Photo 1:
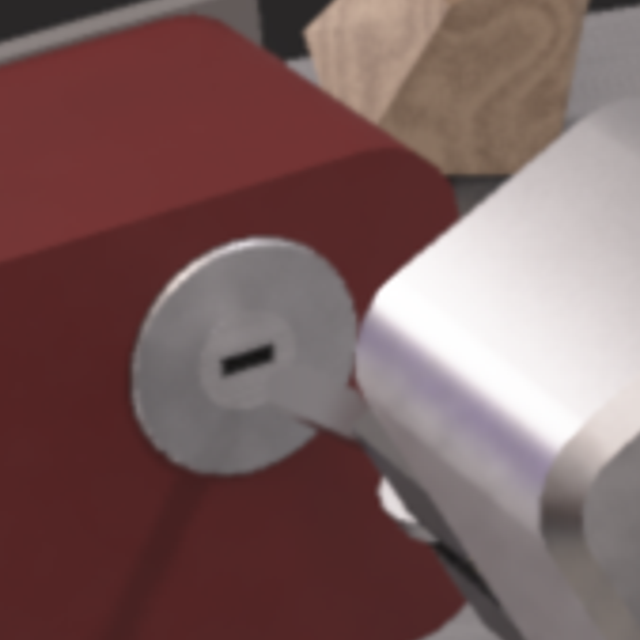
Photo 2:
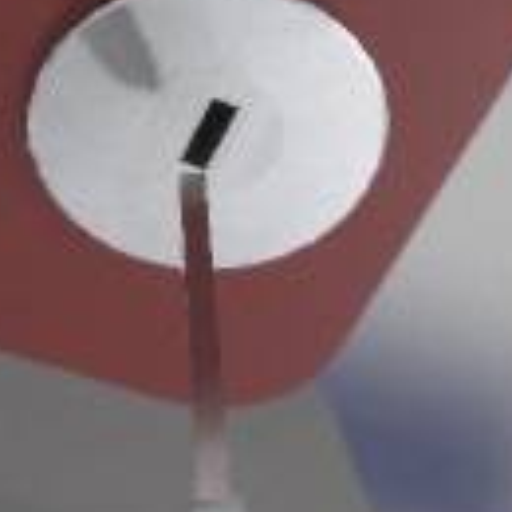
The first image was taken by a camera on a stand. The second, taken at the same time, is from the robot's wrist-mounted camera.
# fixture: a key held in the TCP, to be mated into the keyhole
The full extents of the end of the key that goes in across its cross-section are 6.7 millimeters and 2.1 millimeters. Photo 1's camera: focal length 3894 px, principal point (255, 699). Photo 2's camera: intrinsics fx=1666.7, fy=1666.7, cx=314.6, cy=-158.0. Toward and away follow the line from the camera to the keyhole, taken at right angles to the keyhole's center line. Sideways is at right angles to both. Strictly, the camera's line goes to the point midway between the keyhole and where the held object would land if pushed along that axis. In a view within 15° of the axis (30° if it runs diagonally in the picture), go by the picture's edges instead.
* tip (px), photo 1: (277, 380)
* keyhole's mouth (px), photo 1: (247, 360)
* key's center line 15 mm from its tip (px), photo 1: (344, 410)
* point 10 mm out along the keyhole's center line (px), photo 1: (285, 390)
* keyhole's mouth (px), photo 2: (209, 134)
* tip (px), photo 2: (191, 181)
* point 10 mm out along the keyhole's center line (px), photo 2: (208, 213)
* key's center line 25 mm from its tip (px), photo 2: (210, 452)
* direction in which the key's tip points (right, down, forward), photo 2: [-0.11, -0.58, 0.81]
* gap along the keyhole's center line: 5.2 mm
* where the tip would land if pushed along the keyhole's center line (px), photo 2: (192, 141)
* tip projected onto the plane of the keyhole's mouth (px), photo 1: (257, 364)
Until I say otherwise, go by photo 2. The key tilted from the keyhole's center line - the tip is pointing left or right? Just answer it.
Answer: left
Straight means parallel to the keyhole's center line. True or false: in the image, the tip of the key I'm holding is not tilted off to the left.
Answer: False
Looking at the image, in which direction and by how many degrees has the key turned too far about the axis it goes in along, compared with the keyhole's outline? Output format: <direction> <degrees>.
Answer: counterclockwise 25.2
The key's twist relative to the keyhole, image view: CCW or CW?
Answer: CCW
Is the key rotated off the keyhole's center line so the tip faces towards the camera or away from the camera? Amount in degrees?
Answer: towards, 7.7 deg
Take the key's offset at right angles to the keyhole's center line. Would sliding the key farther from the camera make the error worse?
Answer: Yes
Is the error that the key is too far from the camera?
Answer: Yes
